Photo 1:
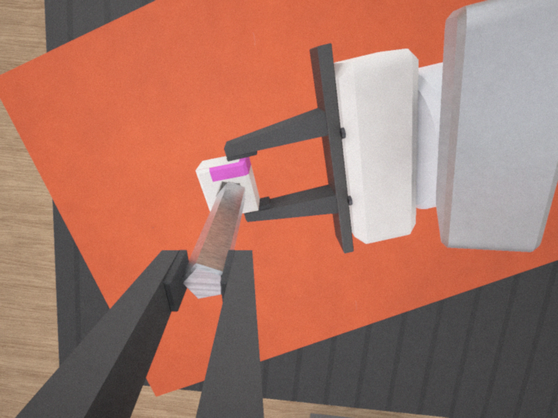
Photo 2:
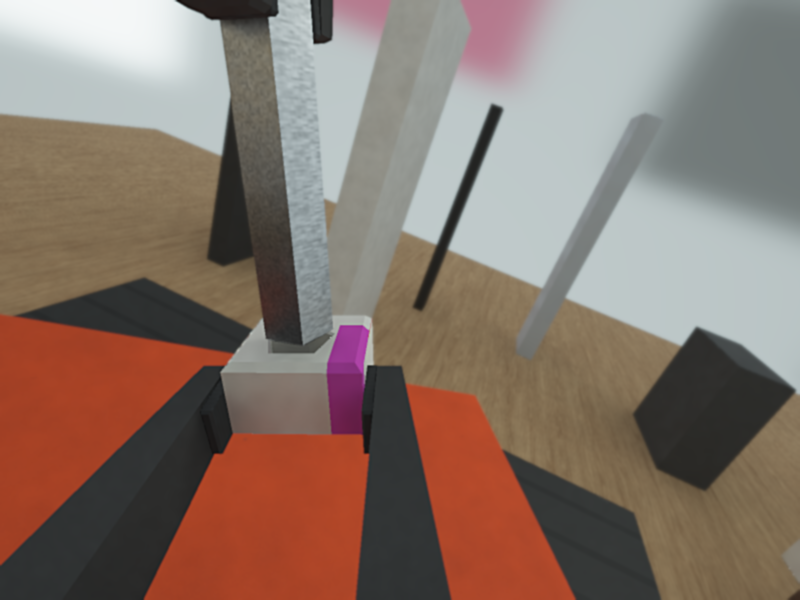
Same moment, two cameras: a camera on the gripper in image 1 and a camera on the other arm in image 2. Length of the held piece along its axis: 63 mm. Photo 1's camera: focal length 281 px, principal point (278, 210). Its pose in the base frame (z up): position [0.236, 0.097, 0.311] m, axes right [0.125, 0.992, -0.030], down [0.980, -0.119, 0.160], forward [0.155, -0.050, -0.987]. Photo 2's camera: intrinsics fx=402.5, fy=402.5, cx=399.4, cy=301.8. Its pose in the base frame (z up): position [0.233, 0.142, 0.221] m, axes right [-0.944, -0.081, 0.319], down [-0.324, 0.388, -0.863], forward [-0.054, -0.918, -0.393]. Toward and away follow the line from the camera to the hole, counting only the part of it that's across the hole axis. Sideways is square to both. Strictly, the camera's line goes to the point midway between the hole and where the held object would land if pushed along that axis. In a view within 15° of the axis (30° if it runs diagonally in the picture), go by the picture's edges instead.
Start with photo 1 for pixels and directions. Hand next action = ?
Turn the held piece 16° counterclockwise, as seen from its rear end. Move the held piece 1 mm left and 2 mm farther from the camera. Then guide it straight in.
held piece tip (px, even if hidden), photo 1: (233, 193)
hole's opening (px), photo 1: (230, 194)
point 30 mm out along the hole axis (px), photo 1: (219, 225)
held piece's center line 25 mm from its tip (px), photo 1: (225, 219)
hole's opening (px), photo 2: (298, 338)
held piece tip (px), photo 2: (299, 333)
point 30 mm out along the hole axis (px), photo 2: (283, 194)
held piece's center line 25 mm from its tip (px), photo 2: (286, 211)
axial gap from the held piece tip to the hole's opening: 2 mm
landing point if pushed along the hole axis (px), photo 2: (300, 342)
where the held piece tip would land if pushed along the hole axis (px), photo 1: (233, 191)
